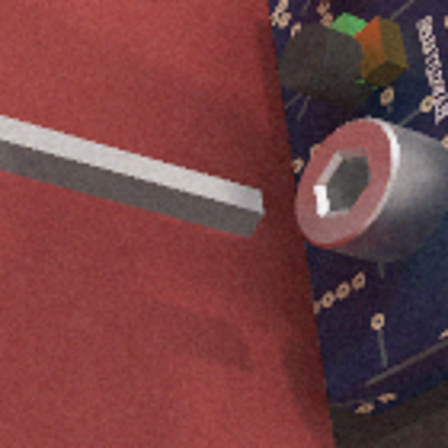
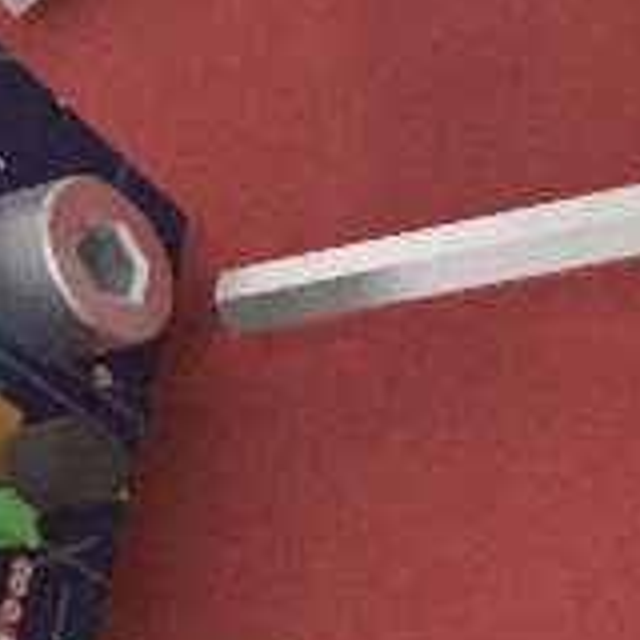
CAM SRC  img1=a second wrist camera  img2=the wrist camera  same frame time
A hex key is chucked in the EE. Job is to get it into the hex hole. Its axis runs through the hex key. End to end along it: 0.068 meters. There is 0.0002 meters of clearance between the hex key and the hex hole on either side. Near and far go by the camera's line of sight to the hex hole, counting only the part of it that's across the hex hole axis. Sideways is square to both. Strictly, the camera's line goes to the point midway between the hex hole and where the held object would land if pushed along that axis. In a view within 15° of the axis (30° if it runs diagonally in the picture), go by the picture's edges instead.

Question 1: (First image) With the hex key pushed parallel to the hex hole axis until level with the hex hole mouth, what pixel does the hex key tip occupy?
(284, 226)

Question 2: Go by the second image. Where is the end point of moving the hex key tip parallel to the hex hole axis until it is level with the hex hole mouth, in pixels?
(187, 317)

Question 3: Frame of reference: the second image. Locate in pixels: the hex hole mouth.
(113, 259)

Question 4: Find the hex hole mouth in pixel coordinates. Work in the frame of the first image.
(342, 182)

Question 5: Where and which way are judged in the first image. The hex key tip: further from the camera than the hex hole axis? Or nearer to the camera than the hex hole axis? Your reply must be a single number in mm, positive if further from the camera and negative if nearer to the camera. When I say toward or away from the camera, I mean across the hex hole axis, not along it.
6

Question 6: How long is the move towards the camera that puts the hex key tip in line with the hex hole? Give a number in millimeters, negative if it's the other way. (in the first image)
6

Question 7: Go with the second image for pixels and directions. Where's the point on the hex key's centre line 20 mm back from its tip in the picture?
(437, 265)

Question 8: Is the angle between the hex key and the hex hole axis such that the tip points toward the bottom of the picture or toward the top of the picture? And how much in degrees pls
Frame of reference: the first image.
1° up

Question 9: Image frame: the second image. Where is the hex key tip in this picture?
(234, 306)

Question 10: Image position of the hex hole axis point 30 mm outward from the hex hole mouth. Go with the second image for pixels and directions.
(425, 175)

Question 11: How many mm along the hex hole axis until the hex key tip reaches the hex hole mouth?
5 mm

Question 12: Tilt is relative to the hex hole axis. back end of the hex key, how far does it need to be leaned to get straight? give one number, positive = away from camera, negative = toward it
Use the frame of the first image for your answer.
-2°

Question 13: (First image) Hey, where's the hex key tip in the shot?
(248, 216)

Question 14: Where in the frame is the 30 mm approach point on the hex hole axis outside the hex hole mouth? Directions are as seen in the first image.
(102, 105)

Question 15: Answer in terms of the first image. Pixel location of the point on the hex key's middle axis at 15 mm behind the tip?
(131, 183)
